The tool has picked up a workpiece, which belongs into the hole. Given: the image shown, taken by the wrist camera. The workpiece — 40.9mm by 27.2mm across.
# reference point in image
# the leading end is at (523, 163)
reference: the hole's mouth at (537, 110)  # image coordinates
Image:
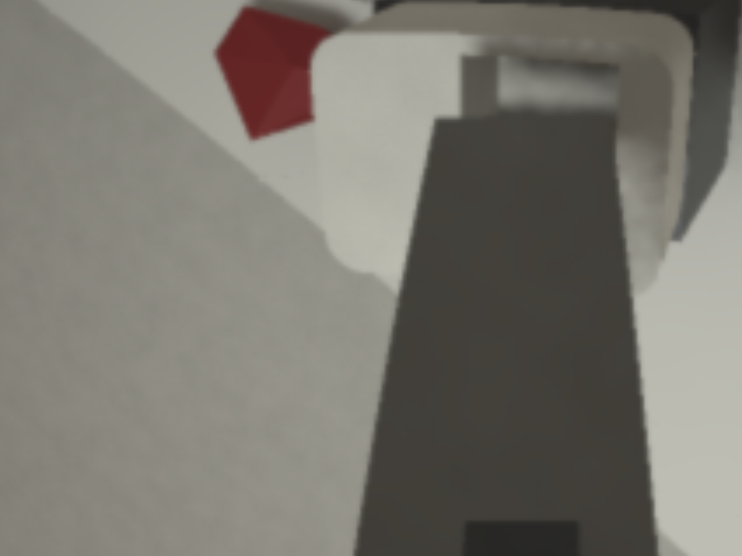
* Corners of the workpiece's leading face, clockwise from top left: (440, 119), (605, 118), (601, 206), (446, 207)
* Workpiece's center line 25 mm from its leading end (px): (521, 213)
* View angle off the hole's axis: 21°
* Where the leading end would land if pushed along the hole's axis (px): (563, 115)
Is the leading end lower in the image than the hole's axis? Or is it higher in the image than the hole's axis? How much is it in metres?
0.0009 m lower
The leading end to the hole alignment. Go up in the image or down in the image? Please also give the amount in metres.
0.0009 m up
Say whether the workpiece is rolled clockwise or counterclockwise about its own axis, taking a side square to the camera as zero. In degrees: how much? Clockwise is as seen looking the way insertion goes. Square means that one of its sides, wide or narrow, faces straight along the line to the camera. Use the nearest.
3° counterclockwise
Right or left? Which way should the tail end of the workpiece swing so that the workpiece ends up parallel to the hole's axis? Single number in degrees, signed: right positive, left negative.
-13
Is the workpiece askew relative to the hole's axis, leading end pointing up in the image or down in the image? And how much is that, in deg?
8° up
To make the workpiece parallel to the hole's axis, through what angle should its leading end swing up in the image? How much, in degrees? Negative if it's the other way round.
-8
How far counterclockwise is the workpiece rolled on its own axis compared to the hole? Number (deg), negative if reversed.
0
